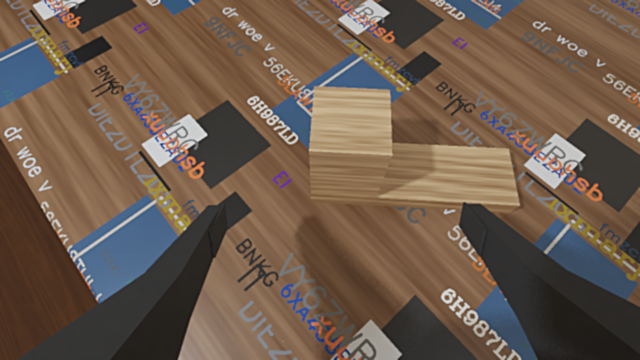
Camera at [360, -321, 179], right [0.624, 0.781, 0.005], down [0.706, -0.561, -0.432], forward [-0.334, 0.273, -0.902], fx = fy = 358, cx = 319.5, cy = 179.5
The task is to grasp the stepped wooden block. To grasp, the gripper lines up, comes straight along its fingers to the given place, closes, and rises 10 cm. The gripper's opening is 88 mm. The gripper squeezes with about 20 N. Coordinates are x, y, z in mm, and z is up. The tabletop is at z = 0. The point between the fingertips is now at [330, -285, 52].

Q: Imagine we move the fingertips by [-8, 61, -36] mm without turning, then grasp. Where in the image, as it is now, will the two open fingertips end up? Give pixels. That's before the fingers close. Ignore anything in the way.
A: [334, 159] and [503, 158]

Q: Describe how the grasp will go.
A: A finger hits the stepped wooden block on the way in.

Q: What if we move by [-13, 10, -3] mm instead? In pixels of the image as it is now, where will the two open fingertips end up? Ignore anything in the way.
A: [231, 179] and [449, 178]

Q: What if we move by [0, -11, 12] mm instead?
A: [190, 223] and [451, 221]
